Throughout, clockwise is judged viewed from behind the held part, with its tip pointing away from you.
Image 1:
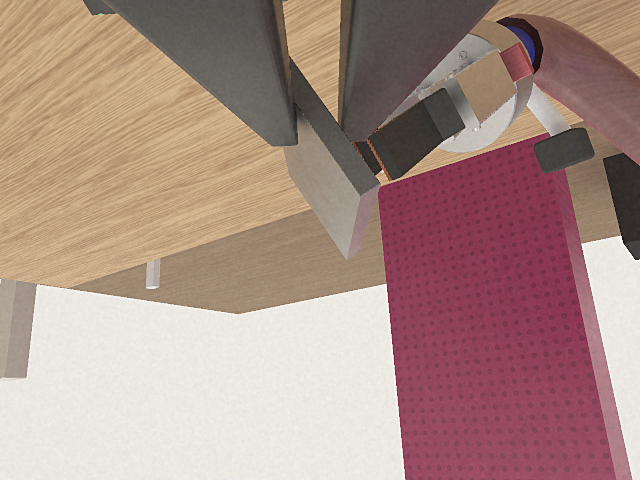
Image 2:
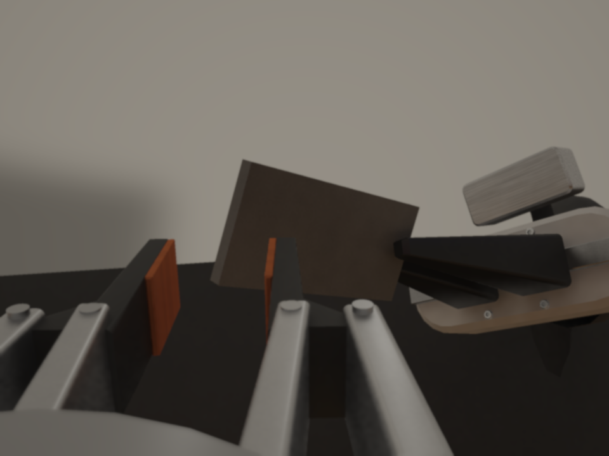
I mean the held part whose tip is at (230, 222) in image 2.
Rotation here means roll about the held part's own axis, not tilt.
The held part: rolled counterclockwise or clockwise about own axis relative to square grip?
Counterclockwise
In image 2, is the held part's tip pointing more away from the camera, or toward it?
Toward
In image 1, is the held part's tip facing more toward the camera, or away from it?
Away
